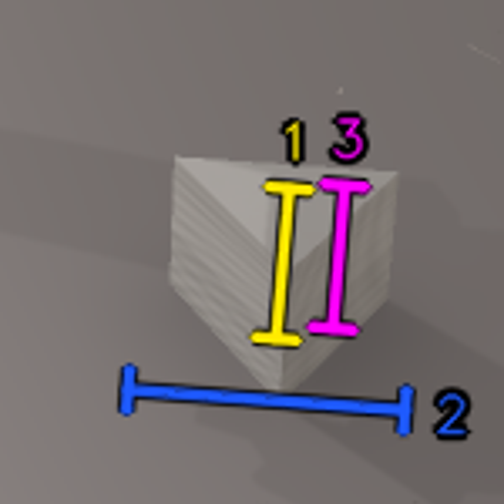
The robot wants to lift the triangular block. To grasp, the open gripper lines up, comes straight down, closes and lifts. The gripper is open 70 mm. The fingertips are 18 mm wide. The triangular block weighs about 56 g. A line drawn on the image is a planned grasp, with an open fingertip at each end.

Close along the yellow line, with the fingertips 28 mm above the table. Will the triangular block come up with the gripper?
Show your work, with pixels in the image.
Open fingertips: (276, 338) and (289, 188)
Way in: clear.
The fingers overlap it by 14 mm from their tips.
Width at the pads: 49 mm
Once gripped, the pads press on it head-on.
Weight: about 56 g
Center of mass: (282, 263), 8 mm horizontally from the middle of where it's gripped
The pads can hold that.
Answer: Yes
